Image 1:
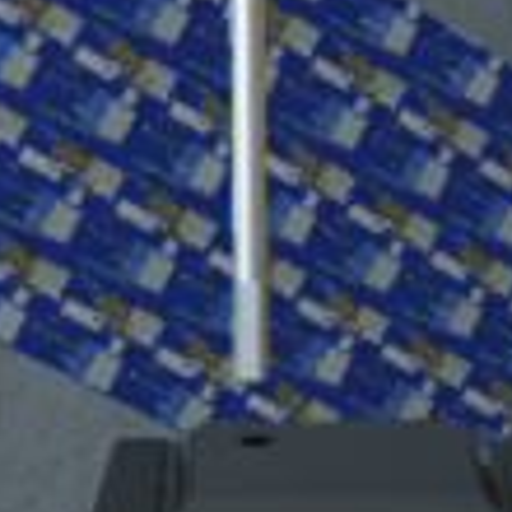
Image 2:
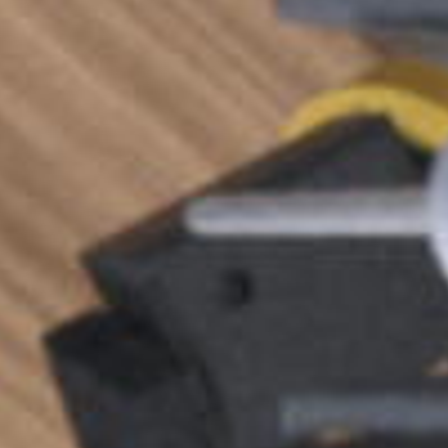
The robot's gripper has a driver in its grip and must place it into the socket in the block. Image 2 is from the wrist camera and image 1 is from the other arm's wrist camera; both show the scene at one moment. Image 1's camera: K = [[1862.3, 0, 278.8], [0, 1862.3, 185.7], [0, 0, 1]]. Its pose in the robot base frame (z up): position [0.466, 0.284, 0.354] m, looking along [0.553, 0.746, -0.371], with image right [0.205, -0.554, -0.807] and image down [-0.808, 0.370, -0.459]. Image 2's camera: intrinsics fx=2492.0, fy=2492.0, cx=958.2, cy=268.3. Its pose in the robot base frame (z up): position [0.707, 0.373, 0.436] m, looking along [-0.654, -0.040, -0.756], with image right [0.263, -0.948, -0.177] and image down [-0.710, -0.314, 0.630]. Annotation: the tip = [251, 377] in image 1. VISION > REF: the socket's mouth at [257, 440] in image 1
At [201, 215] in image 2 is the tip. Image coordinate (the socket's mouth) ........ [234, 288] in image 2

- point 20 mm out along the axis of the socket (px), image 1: [255, 232]
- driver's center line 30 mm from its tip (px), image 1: [248, 72]
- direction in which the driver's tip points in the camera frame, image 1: [0.01, 0.98, 0.20]
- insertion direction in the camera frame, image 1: [0.01, 0.98, 0.20]
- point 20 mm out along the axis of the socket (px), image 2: [313, 292]
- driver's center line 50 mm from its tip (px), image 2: [424, 210]
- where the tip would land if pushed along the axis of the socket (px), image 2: [188, 216]
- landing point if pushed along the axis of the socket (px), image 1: [252, 414]
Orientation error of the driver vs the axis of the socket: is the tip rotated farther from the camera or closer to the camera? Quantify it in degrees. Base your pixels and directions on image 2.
0.0°
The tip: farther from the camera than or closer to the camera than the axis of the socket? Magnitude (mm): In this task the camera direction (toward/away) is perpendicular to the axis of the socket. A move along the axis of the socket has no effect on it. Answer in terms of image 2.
closer, 4.3 mm
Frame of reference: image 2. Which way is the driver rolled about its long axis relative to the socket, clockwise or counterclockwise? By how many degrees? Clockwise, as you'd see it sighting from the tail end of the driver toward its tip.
Unclear from this view: somewhere between 26.0° clockwise and 4.0° counterclockwise. A closer look or another angle would help.
